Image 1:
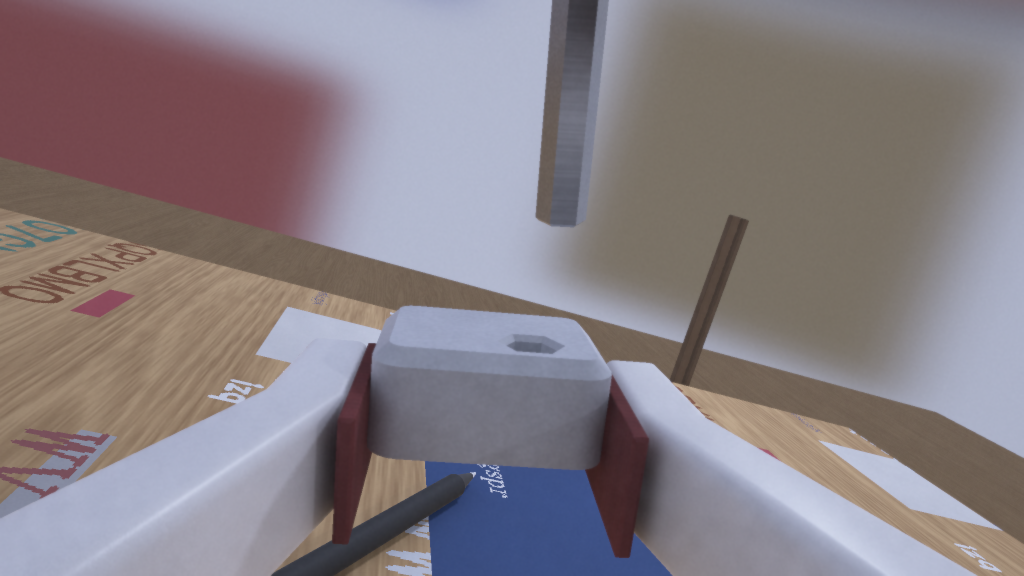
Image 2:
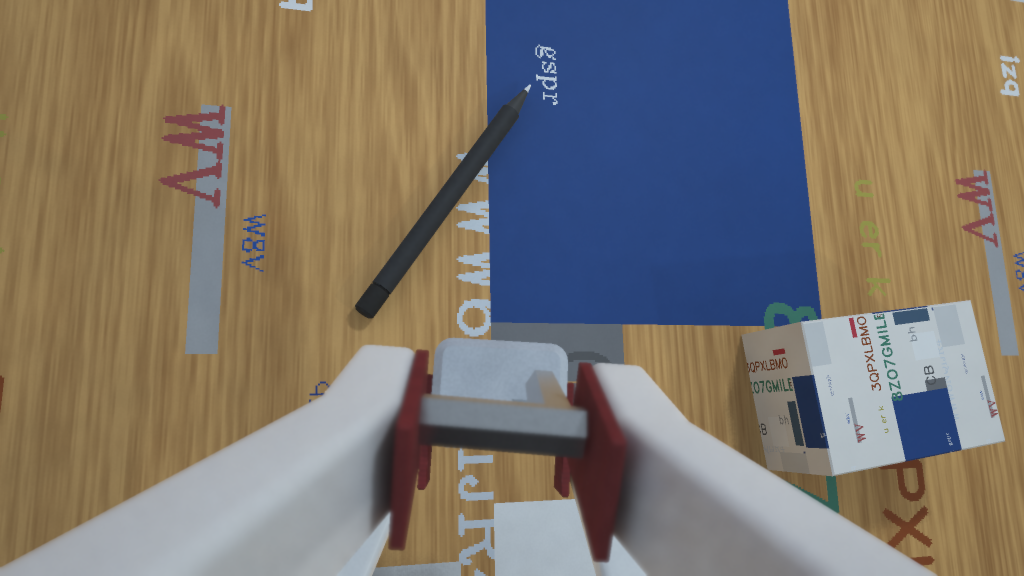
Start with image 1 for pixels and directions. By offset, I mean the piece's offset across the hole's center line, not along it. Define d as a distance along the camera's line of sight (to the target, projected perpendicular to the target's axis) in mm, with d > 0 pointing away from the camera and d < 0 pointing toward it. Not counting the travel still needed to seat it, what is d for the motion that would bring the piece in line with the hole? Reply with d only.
-8.3

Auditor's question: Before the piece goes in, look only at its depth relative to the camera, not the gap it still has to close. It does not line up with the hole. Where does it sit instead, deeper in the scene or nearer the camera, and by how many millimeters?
Deeper in the scene, 8.3 mm

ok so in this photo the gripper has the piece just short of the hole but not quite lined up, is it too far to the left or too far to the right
too far to the right

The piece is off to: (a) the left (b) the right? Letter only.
b

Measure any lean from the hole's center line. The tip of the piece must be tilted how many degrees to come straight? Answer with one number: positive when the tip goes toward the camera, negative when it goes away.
+9.5°

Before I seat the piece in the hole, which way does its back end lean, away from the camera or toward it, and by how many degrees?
Toward the camera, by 9.5 degrees.
